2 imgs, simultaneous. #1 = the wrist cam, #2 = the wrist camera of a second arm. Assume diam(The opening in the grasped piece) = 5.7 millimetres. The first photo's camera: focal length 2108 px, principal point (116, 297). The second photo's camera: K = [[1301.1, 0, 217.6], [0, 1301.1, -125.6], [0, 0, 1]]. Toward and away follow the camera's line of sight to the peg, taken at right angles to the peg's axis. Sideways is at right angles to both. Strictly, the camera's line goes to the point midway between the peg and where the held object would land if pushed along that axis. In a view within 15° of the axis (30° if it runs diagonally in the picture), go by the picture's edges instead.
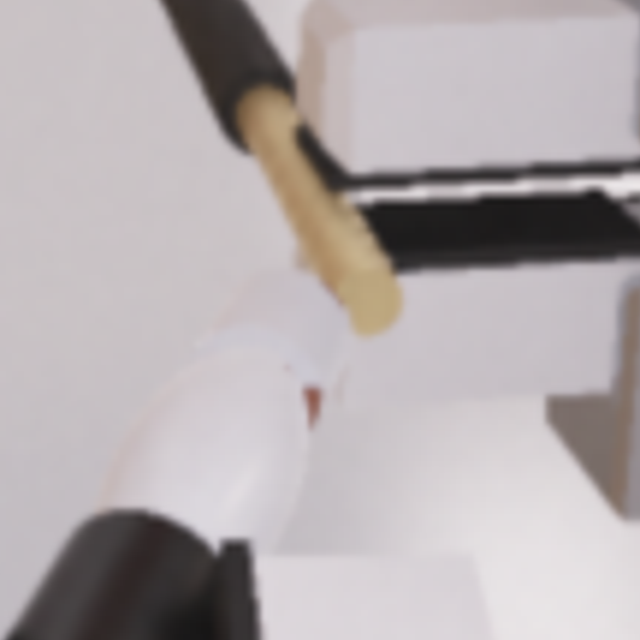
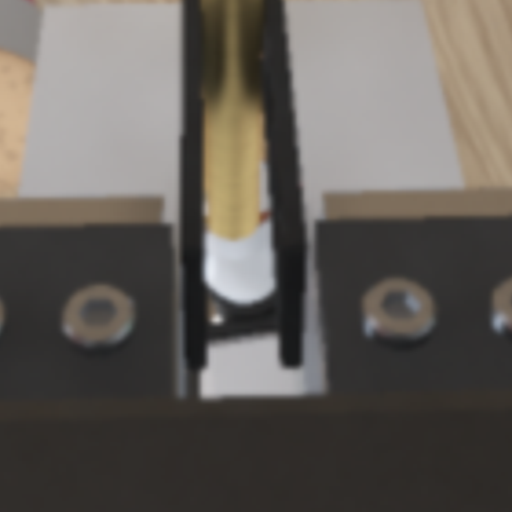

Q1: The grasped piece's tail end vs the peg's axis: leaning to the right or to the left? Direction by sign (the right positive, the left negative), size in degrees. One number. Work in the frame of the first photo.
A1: -23
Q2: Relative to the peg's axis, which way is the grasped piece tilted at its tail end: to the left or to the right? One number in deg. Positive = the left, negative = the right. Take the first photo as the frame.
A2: +23
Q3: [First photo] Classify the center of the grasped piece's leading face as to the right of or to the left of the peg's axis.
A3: Left
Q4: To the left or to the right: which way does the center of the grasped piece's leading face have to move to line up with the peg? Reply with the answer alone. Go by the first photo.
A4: Right
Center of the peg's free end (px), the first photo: (368, 303)
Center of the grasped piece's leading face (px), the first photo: (287, 326)
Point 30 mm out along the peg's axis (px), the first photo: (471, 489)
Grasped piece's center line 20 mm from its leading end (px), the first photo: (213, 464)
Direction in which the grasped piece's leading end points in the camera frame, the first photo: [0.30, -0.42, 0.86]
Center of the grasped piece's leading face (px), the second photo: (230, 191)
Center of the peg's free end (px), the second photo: (232, 219)
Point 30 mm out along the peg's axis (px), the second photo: (233, 391)
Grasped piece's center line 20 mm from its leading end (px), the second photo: (240, 241)
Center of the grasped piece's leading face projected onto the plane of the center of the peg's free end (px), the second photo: (230, 168)
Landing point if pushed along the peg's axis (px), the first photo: (279, 307)
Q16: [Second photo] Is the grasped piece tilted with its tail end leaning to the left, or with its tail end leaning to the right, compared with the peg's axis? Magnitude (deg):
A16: 3° right
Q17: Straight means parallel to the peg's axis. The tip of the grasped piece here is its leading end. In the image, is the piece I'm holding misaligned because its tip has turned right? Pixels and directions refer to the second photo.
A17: No
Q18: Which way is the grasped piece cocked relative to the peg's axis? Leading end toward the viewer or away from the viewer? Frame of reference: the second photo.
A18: Toward
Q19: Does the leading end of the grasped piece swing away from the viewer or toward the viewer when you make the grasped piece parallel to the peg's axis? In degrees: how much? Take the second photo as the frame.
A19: 23° away
